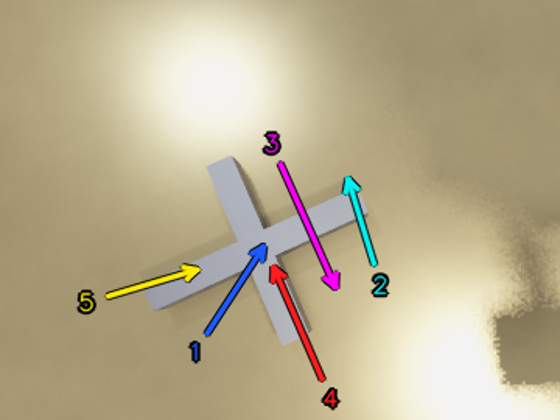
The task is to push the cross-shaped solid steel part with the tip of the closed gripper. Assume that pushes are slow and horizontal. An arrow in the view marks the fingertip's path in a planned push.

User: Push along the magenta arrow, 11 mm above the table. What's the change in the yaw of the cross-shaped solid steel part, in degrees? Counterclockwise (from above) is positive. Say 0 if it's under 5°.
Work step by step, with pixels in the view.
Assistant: The push goes from (280, 163) to (335, 287).
In the view, it goes mostly down.
The center of mass is at (260, 249).
The push's line passes right of the center of mass.
Pushing down, right of the center of mass, turns it clockwise.
Answer: -42
